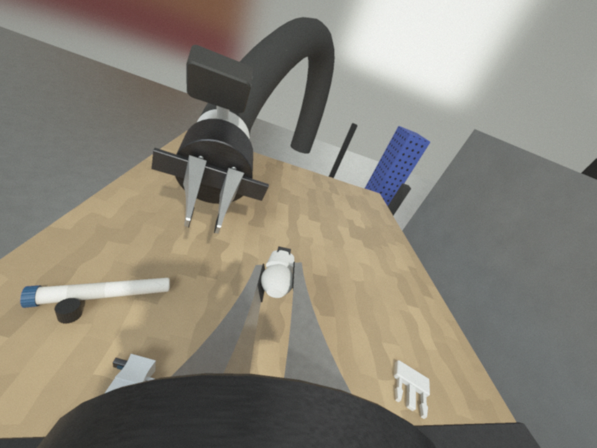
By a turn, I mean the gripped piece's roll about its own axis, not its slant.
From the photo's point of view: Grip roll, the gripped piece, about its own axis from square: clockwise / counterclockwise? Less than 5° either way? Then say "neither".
clockwise
